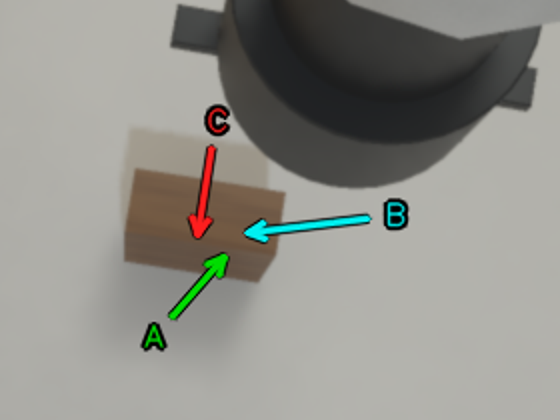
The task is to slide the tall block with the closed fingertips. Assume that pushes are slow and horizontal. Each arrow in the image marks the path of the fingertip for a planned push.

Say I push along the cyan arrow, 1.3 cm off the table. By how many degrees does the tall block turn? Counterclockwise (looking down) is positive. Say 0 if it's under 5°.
0
